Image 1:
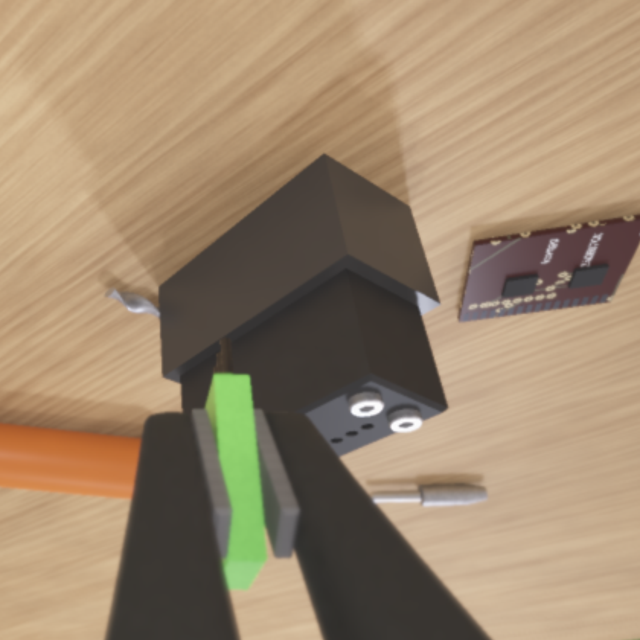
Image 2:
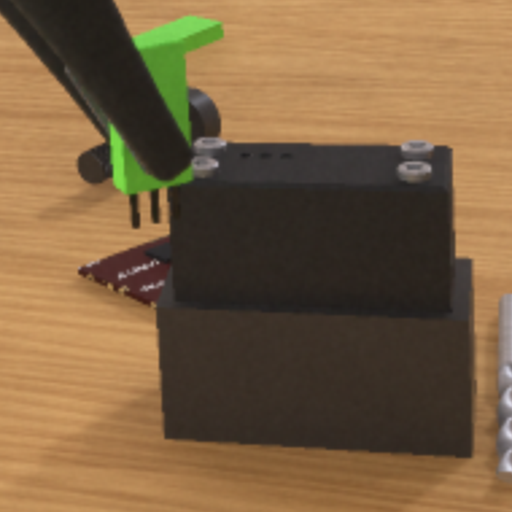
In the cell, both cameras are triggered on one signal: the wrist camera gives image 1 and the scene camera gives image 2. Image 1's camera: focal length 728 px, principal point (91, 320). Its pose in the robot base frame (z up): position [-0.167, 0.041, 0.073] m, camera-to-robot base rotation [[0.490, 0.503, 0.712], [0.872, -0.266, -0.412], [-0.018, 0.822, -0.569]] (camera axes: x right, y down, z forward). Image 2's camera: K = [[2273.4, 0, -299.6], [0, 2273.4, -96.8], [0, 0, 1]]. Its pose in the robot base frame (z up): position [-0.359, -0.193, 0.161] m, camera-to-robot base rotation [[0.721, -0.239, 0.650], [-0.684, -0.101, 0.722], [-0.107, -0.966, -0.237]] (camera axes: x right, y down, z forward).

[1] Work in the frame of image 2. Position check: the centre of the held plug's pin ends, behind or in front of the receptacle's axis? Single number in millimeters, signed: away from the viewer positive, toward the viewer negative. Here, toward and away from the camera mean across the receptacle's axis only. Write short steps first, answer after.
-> Image 2: tip at (156, 222), receptacle at (265, 155)
Image 1: tip at (221, 354), receptacle at (351, 433)
Let g be the gap along the axis, d the offset away from image 2's camera, and s the offset to the right in image 2
s ≈ -18.4 mm
In image 2 it looks -10.2 mm out along the axis: 0.93 g + 0.36 d + 0.01 s = -10.2
In image 1 it looks -14.9 mm across the axis (right is positive): 0.69 d - 0.72 s = -14.9
Solving: g = 5.0 mm, d = -40.8 mm
So: -40.8
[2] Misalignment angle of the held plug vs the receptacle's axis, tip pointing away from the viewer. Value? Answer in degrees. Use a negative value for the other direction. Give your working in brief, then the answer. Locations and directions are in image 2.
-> Tip at (156, 222)
30 mm back along its center line: (143, 45)
If it were straight, that would be at (144, 43)
The difference has a component of 1.6 px toward the viewer
At about 2.0 px/mm, that's 1.6 / 2.0 = 0.8 mm
Its tail end leans asin(0.8 / 30) = 2° that way, so its tip points away from the viewer
So: 2
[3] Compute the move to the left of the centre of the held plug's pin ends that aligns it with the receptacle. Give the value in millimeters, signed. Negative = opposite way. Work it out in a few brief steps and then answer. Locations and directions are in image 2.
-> Tip at (156, 222), receptacle at (265, 155)
Gap along the axis ≈ 4.8 mm
Pushed straight in, it lands at (158, 250)
Its miss has a component of 112.5 px to the left
Scale that way ≈ 6.11 px/mm
Offset = 112.5 / 6.11 = 18.4 mm
So: -18.4
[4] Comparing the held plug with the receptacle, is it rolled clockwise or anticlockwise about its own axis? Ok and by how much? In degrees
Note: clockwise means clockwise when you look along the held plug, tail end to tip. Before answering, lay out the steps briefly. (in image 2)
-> Across its tip, its midline runs from (132, 227) to (180, 217)
Matched to the receptacle, that would run from (130, 221) to (182, 223)
So it's rolled about 34° anticlockwise
So: 34 deg anticlockwise
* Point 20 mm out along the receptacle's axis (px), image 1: (374, 543)
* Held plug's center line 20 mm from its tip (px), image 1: (231, 490)
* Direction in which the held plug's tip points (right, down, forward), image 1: [0.04, -0.81, 0.58]
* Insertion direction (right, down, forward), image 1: [0.02, -0.82, 0.57]
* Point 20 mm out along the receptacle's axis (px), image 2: (259, 46)
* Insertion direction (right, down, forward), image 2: [0.11, 0.97, 0.24]
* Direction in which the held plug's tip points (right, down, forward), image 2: [0.12, 0.96, 0.26]
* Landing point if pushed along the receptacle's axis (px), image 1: (218, 326)
